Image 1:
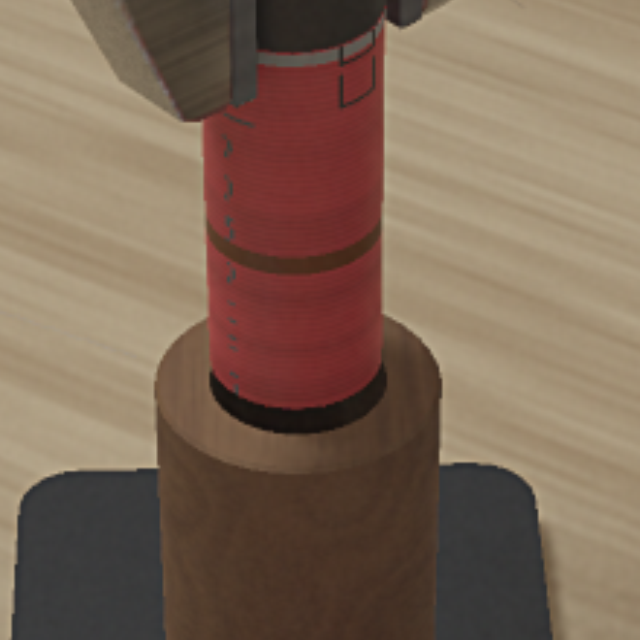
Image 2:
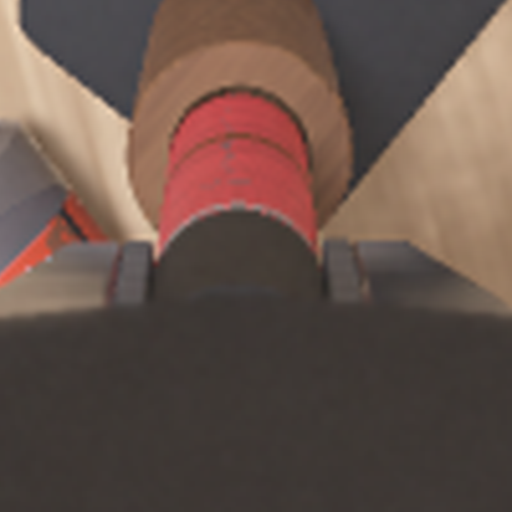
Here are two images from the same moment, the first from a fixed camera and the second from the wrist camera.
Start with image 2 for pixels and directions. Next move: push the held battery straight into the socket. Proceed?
Yes. It's lined up and straight, so guide it straight in.
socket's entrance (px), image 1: (298, 379)
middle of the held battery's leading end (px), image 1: (295, 358)
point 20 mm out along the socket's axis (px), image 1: (296, 179)
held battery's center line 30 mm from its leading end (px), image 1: (292, 48)
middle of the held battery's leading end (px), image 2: (237, 161)
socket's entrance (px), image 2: (239, 155)
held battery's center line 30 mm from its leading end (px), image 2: (237, 274)
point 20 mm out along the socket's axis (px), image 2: (241, 222)
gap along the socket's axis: 2.3 mm
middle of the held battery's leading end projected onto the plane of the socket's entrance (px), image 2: (237, 155)
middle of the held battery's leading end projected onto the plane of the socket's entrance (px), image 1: (295, 379)
